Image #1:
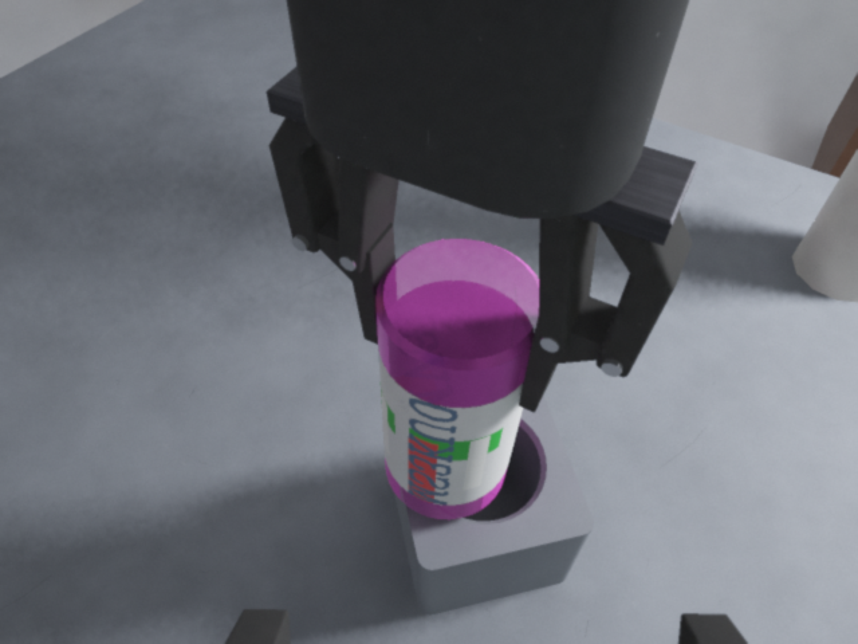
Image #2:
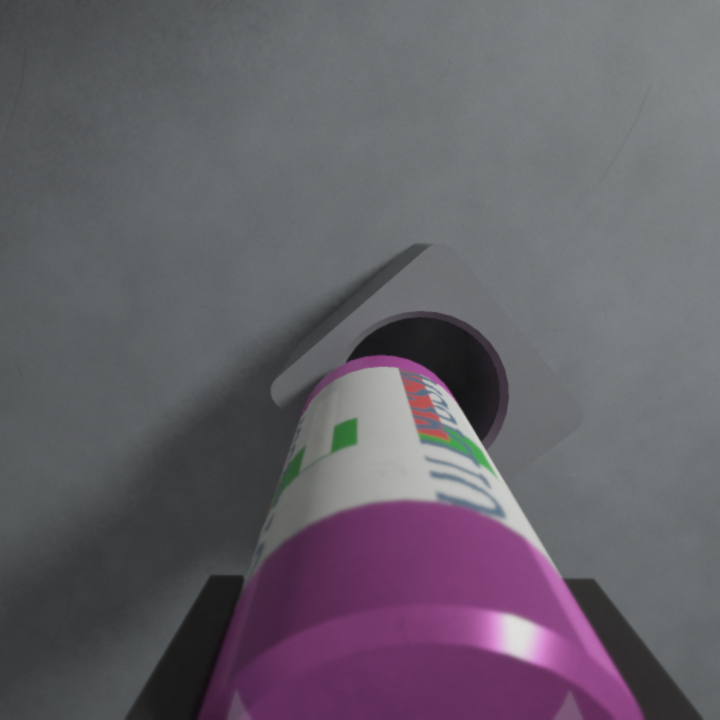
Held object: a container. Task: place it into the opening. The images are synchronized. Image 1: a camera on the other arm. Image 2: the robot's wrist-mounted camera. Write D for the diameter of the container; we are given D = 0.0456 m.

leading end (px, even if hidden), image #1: (445, 463)
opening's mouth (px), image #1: (480, 460)
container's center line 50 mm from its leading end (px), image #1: (452, 393)
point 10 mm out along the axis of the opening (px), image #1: (482, 448)
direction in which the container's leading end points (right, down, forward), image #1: [-0.03, 0.62, 0.79]
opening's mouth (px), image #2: (419, 399)
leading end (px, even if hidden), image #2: (380, 431)
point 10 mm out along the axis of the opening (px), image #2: (422, 411)
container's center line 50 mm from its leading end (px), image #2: (390, 530)
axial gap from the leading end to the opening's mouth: 3 mm
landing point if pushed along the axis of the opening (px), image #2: (380, 428)
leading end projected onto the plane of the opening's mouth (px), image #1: (444, 466)
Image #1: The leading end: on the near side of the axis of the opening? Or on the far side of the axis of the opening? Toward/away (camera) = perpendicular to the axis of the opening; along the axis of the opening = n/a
near side
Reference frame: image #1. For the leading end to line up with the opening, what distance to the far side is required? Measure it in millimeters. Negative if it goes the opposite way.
4
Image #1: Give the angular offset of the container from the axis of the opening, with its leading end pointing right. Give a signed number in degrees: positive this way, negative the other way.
-1
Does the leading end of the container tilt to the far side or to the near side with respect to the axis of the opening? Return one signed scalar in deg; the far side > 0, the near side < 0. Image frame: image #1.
0
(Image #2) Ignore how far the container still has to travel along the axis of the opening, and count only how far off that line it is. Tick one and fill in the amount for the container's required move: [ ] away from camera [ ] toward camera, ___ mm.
Toward camera, 7 mm
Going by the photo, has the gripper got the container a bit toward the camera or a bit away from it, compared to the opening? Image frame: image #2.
A bit away from the camera, 7 mm.
